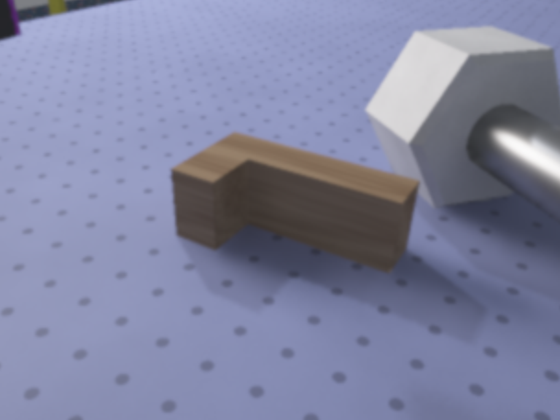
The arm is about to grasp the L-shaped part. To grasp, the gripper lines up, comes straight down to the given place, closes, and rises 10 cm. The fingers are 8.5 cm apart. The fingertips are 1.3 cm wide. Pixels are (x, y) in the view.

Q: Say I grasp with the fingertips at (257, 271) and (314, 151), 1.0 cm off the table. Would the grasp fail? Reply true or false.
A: false
